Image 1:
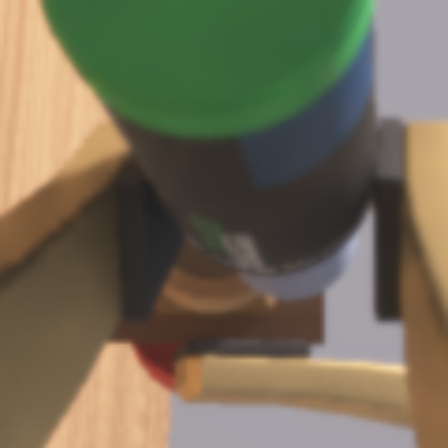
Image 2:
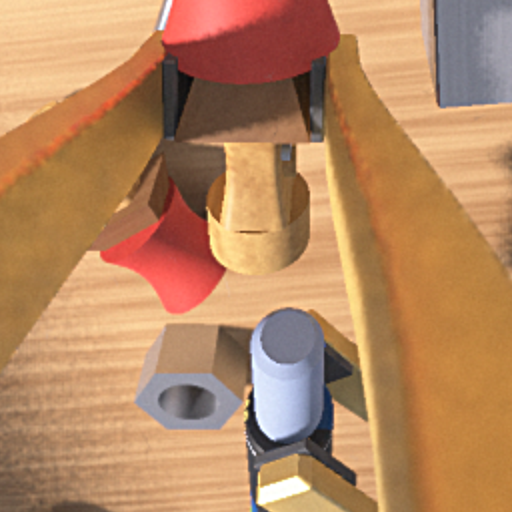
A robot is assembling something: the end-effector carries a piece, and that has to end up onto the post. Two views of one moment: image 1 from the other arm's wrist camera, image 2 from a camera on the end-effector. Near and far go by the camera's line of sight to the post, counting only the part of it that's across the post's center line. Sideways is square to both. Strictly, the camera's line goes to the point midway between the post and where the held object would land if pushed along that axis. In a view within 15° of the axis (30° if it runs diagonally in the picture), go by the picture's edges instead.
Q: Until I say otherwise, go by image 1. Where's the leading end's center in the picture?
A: (215, 219)
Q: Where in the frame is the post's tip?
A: (293, 238)
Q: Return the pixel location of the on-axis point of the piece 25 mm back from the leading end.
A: (214, 256)
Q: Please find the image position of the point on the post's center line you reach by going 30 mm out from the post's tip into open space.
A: (307, 285)
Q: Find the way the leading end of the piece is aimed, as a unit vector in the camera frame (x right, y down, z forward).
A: [0.15, -0.39, -0.91]
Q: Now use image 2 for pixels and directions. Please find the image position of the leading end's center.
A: (260, 235)
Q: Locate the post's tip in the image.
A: (287, 336)
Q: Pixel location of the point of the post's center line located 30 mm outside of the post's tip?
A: (286, 242)
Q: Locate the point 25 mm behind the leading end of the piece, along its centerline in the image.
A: (256, 138)
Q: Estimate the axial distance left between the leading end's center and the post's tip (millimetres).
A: 16.6
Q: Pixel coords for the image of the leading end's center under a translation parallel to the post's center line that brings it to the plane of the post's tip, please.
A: (262, 284)
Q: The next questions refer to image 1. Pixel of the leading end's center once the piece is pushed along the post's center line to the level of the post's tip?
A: (198, 187)
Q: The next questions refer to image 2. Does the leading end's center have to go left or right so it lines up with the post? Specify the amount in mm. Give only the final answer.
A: 5.0 mm right
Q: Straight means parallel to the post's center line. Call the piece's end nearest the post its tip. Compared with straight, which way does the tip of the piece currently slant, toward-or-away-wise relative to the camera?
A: Toward the camera
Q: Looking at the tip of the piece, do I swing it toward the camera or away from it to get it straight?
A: Away
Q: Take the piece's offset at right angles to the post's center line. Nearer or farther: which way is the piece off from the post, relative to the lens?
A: Farther
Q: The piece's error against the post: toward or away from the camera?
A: Away
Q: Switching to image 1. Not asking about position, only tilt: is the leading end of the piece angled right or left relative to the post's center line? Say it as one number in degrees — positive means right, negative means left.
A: 6
